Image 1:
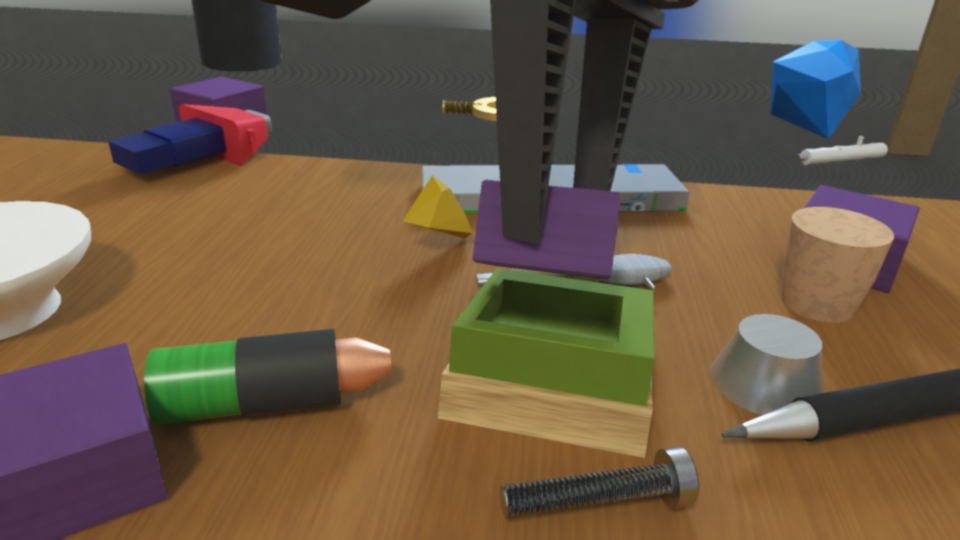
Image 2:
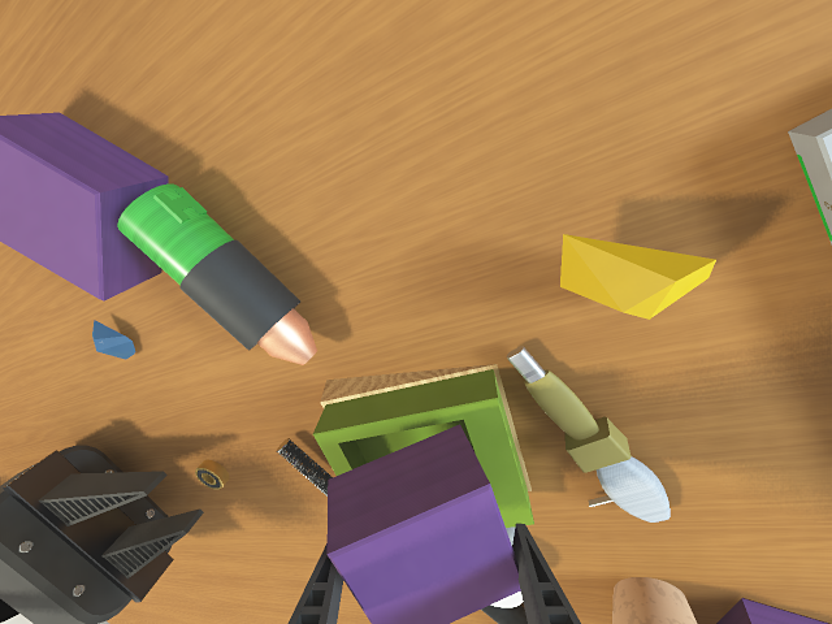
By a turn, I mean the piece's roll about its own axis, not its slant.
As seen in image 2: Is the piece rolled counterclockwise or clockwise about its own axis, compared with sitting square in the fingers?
Counterclockwise
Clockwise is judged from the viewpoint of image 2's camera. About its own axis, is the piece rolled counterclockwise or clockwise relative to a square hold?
Counterclockwise
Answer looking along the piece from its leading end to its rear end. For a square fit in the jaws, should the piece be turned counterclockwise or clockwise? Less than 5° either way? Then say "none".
Counterclockwise
